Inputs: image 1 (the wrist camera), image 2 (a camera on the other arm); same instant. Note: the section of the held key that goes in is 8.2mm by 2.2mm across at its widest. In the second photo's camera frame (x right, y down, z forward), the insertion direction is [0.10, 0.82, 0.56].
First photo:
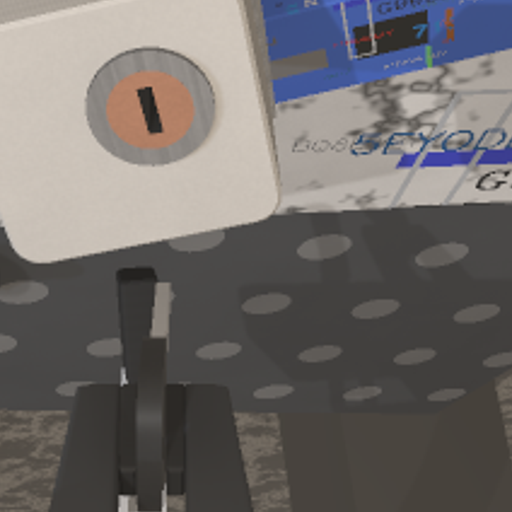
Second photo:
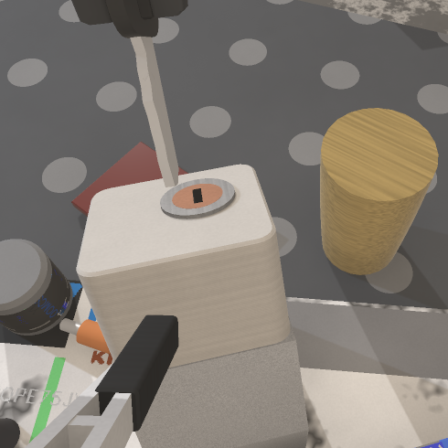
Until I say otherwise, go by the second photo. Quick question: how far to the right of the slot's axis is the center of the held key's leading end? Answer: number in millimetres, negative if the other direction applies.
-5.5

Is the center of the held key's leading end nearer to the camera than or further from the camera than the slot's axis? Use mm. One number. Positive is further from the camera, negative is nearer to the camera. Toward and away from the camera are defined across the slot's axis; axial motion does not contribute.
-25.0

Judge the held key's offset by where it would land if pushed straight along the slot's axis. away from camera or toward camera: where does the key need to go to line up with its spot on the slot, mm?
away from camera, 25.0 mm

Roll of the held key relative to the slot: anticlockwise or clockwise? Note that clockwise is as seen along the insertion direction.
clockwise

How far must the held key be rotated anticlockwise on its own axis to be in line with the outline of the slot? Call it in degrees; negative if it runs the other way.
13.6

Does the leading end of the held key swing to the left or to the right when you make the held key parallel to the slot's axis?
right

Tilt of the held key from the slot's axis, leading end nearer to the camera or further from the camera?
nearer

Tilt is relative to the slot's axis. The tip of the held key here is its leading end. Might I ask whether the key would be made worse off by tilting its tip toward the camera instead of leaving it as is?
Yes
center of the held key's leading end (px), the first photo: (163, 298)
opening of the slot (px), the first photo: (150, 110)
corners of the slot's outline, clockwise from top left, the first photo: (136, 89), (151, 85), (163, 131), (149, 134)
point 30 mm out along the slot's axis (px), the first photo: (148, 218)
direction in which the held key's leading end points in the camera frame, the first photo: [0.04, -0.49, 0.87]
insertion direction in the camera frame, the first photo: [0.00, -0.70, 0.71]
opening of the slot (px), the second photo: (197, 195)
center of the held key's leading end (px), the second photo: (171, 185)
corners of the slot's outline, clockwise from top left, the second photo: (192, 189), (200, 188), (202, 202), (193, 203)
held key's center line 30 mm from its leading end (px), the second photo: (141, 42)
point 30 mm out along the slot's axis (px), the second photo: (172, 89)
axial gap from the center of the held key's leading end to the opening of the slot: 16.6 mm
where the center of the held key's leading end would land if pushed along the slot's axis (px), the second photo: (187, 246)
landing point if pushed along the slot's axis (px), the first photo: (163, 239)
